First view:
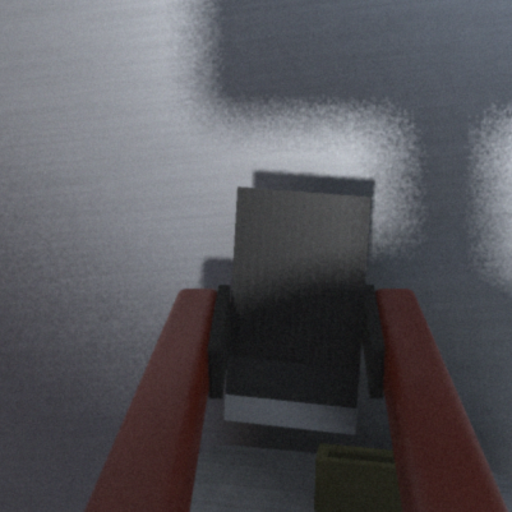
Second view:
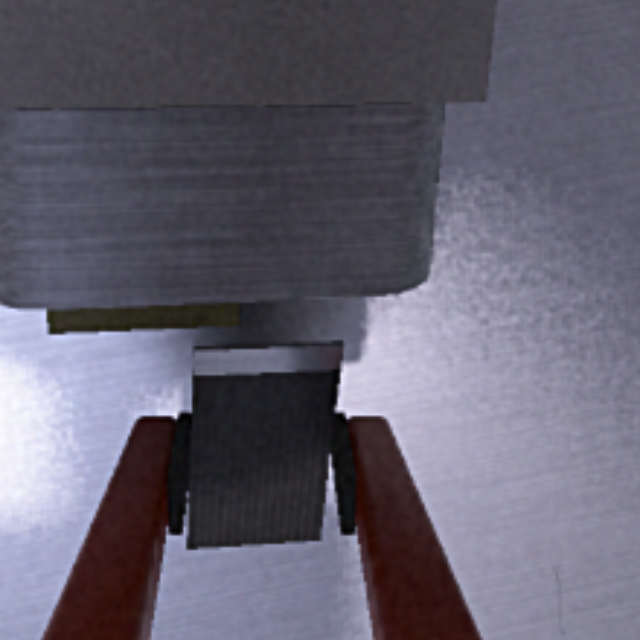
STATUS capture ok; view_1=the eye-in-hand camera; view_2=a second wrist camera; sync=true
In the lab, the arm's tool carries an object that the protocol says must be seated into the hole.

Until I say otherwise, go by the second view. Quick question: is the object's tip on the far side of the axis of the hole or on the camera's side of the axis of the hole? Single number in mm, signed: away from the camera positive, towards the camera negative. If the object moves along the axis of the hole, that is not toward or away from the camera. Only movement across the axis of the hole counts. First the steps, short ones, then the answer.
The second view: leading end at (269, 345), hole at (143, 321)
The first view: leading end at (289, 426), hole at (397, 459)
Let g be the gap along the axis, d the offset away from the second view's camera, and s the offset to the right in the second view
s ≈ 16.5 mm
In the second view it looks 3.7 mm out along the axis: 0.9 g - 0.44 d + 0.03 s = 3.7
In the first view it looks 3.5 mm out along the axis: 0.88 g + 0.47 d - 0.04 s = 3.5
Solving: g = 4.1 mm, d = 1.1 mm
So: 1.1
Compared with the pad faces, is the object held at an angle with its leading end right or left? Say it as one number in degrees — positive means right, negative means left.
3
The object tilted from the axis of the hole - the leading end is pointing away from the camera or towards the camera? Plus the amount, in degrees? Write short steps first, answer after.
Leading end at (269, 345)
30 mm back along its center line: (256, 514)
If it were straight, that would be at (263, 532)
The difference has a component of 16.5 px away from the camera
At about 4.17 px/mm, that's 16.5 / 4.17 = 4.0 mm
Its rear end leans asin(4.0 / 30) = 8° that way, so its leading end points towards the camera
So: towards, 8°
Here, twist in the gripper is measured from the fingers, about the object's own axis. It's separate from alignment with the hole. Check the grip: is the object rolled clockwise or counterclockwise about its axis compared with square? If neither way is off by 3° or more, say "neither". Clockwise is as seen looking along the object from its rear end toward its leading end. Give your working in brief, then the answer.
Across its leading end, its midline runs from (193, 348) to (343, 343)
Square in the fingers, that would run from (193, 342) to (344, 349)
So it's rolled about 9° clockwise
So: clockwise
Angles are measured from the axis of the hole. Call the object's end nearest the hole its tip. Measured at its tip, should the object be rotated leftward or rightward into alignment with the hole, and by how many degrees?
Leftward, 2°
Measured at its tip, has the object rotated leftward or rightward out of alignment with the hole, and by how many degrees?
Rightward, 2°
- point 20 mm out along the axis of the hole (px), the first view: (403, 334)
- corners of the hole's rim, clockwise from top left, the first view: (329, 449), (468, 462), (468, 469), (327, 455)
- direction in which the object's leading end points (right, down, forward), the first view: [-0.06, 1.00, 0.07]
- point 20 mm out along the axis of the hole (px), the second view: (146, 452)
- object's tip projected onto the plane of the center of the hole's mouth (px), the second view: (270, 318)
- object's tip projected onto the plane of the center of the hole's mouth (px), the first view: (288, 450)
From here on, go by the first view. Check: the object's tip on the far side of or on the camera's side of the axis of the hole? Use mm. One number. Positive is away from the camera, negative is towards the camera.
0.8
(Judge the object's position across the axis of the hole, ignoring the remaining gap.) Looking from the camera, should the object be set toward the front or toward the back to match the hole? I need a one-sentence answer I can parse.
It should be set toward the front.
